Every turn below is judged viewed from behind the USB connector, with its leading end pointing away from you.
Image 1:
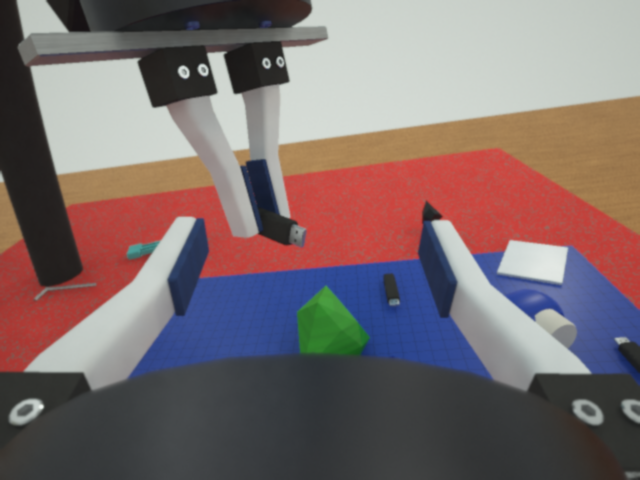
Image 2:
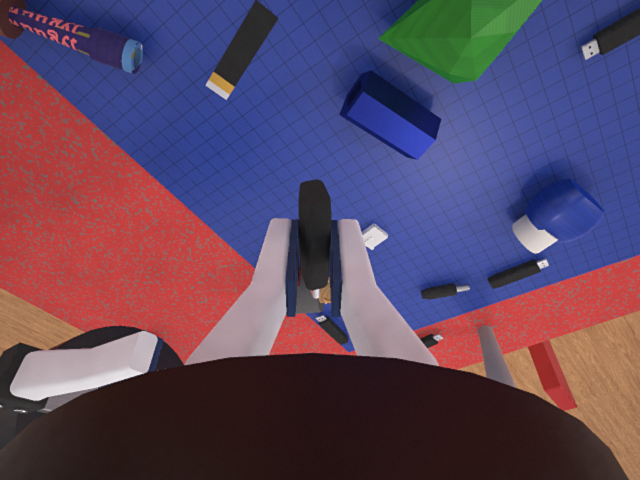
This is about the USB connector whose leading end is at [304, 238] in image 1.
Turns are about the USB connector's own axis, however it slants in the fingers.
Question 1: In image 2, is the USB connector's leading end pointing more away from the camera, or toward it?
Away

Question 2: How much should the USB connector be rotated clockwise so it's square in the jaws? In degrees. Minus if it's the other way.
17.1

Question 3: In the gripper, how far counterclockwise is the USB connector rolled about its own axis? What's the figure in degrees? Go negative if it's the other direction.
17.1
